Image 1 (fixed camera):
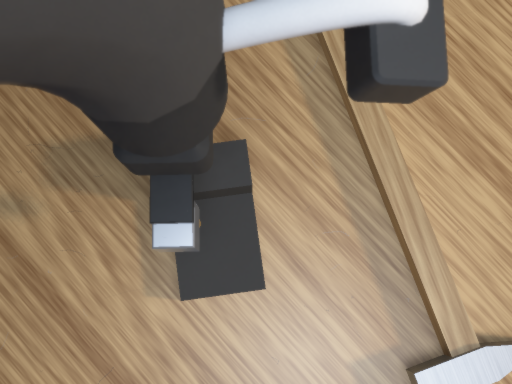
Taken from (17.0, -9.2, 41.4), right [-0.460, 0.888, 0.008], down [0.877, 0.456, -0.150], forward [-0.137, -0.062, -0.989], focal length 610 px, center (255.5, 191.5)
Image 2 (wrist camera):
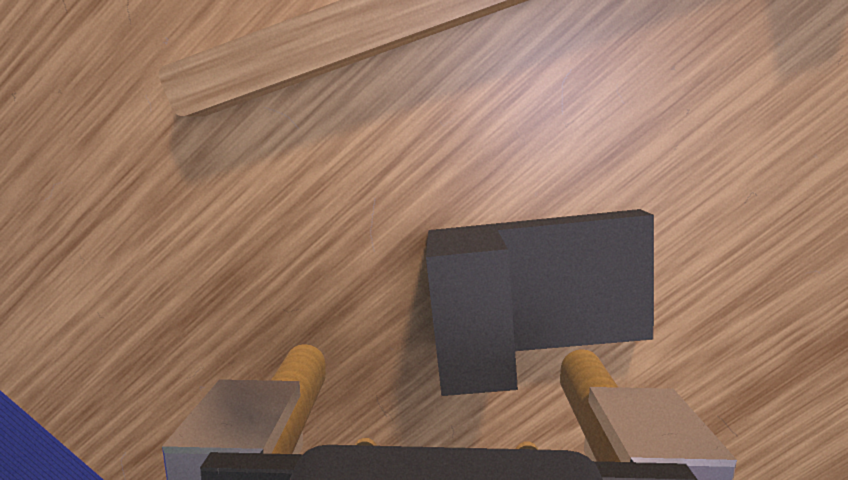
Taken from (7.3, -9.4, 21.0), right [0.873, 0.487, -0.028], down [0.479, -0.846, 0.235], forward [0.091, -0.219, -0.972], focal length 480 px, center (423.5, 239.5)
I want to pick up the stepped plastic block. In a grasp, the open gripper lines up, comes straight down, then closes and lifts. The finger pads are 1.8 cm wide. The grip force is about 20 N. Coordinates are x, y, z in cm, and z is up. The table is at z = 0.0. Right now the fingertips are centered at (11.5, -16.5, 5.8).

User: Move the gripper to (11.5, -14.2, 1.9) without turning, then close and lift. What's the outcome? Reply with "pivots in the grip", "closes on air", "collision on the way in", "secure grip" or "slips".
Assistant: secure grip

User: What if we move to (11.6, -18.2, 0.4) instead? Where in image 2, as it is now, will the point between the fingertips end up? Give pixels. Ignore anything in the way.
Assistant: (424, 339)

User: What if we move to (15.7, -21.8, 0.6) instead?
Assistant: (463, 440)
